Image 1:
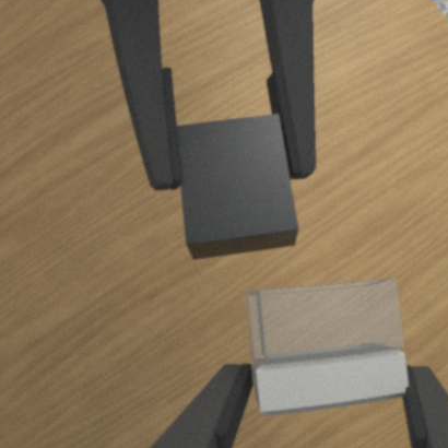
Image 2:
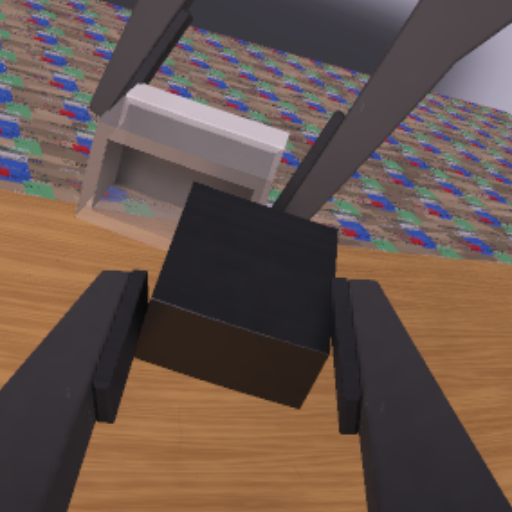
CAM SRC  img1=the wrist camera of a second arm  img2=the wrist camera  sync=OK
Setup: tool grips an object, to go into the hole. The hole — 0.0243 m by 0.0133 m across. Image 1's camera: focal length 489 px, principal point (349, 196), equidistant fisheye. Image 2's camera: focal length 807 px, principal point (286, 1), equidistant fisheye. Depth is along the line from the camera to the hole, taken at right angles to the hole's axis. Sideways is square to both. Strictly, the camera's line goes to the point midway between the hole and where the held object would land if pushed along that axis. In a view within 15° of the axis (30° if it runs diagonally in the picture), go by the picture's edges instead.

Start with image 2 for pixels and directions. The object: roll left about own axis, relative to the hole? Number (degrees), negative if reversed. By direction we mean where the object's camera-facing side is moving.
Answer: -2
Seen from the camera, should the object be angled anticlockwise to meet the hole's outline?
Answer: Yes
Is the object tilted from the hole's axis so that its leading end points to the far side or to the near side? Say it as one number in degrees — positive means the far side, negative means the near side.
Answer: -8
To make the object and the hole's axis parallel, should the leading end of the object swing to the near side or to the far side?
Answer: Far side
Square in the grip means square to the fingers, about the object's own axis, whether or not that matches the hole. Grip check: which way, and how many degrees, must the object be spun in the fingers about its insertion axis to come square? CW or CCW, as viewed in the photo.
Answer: CCW 17°
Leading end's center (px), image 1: (243, 245)
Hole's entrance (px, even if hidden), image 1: (316, 288)
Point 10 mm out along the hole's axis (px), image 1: (311, 241)
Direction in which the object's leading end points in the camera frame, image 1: [0.21, 0.91, -0.35]
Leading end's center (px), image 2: (255, 233)
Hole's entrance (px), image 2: (169, 201)
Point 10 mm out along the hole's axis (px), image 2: (152, 228)
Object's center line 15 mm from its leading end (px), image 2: (240, 299)
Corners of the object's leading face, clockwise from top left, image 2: (193, 180), (338, 228), (313, 282), (174, 237)
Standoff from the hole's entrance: 0.0093 m
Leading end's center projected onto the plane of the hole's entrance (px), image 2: (264, 207)
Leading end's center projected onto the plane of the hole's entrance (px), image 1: (247, 292)
